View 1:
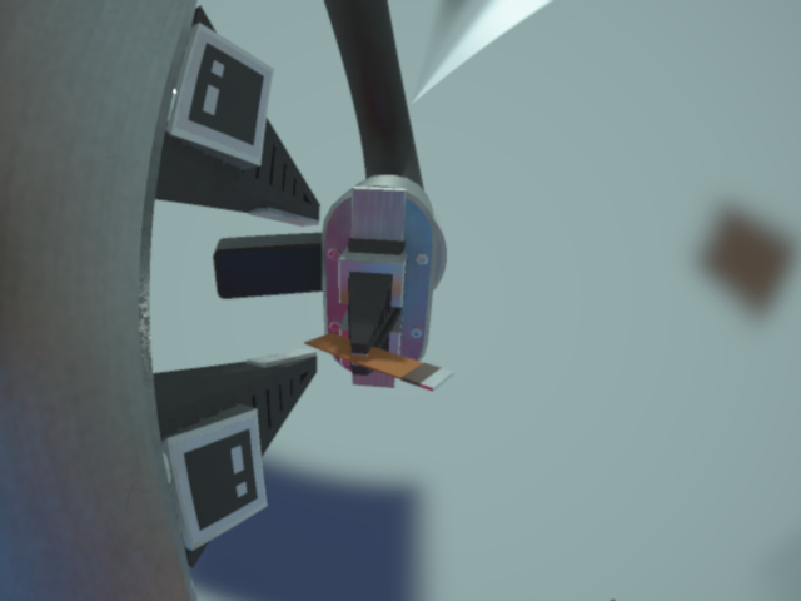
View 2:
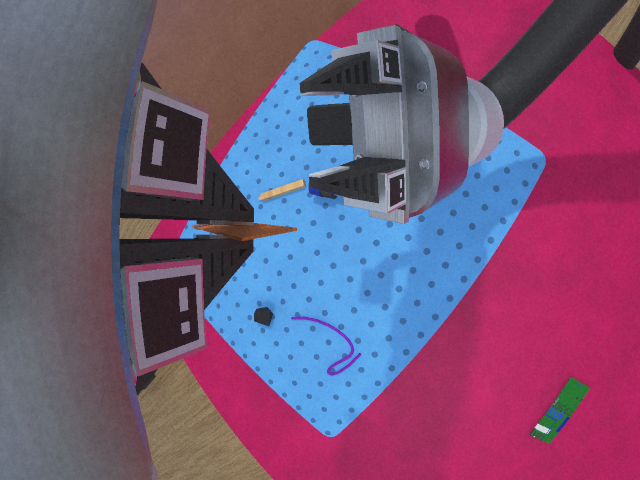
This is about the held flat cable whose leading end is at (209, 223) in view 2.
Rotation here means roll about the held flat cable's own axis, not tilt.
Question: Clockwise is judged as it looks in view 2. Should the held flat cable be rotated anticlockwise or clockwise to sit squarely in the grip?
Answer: clockwise

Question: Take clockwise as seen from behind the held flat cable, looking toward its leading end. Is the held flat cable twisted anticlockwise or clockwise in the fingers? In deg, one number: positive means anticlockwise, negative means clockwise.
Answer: +10
